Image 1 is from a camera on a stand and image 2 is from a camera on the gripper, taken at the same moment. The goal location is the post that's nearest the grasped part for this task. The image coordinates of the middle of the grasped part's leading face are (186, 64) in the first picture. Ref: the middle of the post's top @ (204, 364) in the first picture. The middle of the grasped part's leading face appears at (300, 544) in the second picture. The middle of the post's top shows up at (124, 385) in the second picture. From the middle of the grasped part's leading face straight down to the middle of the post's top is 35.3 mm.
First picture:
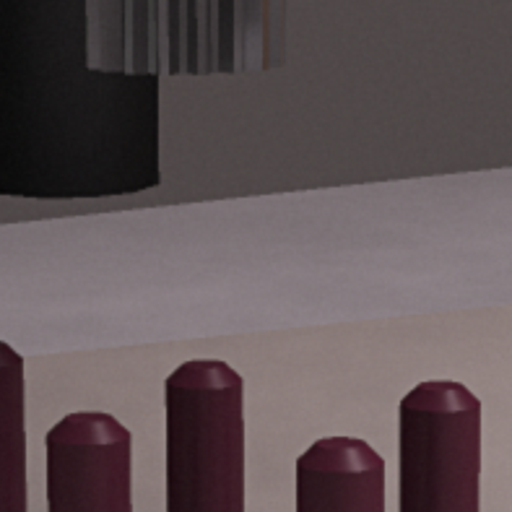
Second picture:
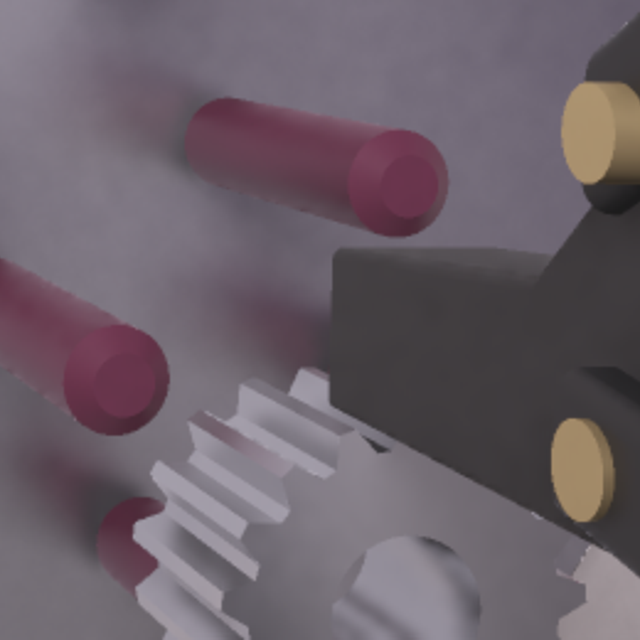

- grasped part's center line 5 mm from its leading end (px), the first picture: (185, 21)
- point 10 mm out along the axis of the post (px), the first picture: (203, 281)
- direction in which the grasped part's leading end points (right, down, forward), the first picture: [0.01, 0.97, 0.25]
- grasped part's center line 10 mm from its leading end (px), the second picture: (367, 589)
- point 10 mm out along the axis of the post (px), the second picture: (166, 411)
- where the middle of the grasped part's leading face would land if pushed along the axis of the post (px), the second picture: (124, 425)
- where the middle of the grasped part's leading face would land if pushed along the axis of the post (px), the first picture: (189, 359)
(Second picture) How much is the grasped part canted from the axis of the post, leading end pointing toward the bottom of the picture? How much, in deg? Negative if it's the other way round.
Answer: 0.0
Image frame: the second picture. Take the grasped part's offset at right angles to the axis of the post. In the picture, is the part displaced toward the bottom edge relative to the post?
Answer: Yes
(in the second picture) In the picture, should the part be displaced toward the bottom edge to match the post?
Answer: No
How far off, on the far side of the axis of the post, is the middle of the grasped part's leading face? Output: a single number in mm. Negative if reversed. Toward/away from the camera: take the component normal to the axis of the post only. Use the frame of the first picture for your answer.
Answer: 3
